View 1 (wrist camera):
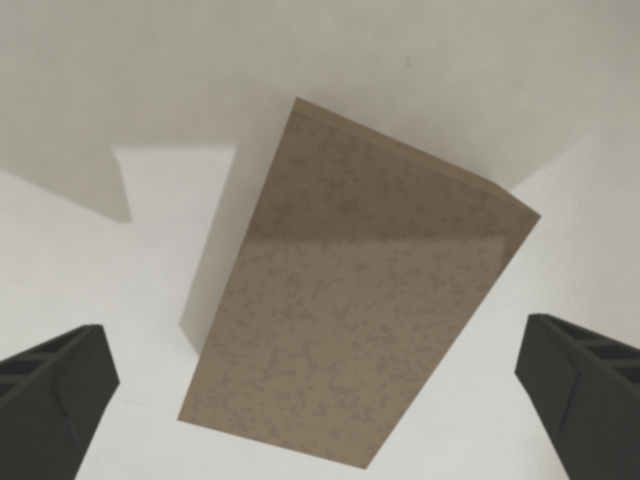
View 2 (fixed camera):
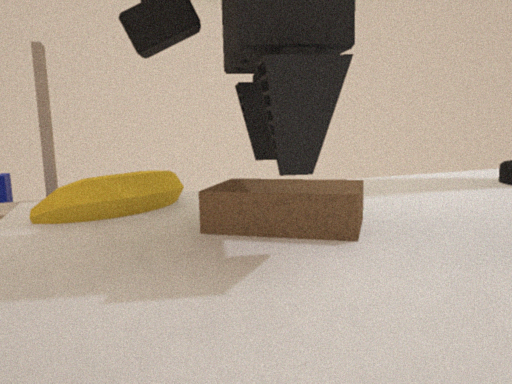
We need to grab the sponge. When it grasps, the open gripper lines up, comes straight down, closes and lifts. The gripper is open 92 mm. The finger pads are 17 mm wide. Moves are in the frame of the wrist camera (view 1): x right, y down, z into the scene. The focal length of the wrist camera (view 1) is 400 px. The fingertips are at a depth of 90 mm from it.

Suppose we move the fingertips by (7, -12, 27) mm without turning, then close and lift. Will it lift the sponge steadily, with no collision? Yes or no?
Yes

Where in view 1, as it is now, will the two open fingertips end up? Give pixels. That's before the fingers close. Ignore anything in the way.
(184, 286) and (498, 279)

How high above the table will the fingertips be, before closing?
10 mm

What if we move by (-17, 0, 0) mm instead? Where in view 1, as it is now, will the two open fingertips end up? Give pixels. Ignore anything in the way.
(38, 354) and (447, 344)

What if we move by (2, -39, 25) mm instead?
(165, 194) and (485, 187)
